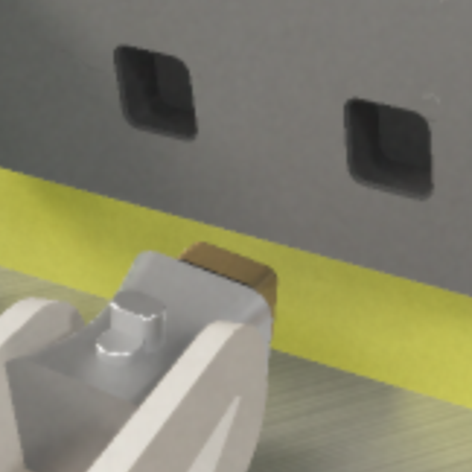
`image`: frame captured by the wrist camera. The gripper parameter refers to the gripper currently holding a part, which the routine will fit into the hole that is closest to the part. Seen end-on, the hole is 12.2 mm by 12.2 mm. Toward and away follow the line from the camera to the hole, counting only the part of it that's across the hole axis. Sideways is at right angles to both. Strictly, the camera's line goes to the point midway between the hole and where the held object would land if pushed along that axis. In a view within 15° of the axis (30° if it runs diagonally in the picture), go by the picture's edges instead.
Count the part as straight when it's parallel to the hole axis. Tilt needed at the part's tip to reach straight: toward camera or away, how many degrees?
Toward, 3.7°
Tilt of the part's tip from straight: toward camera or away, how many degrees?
Away, 3.7°
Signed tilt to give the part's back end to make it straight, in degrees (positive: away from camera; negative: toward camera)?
+3.7°
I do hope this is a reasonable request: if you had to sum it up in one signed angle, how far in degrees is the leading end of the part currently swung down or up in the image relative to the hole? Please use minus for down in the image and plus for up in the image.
+3.6°
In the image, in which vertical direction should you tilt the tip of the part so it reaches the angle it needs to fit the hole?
Down
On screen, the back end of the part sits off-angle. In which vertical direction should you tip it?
Up
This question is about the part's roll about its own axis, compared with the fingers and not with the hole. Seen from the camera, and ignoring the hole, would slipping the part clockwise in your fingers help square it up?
No
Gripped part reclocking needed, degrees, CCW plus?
+8.7°
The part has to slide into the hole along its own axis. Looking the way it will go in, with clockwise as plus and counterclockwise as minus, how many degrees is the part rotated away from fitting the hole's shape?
+10.4°
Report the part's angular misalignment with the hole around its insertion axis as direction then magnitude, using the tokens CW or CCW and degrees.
CW 10.4
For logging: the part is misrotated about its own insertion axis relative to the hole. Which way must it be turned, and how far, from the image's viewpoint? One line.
counterclockwise 10.4 degrees
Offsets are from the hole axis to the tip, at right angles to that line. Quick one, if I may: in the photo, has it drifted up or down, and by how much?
Down, 2.1 mm
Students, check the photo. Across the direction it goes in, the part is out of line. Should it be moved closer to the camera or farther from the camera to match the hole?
Closer
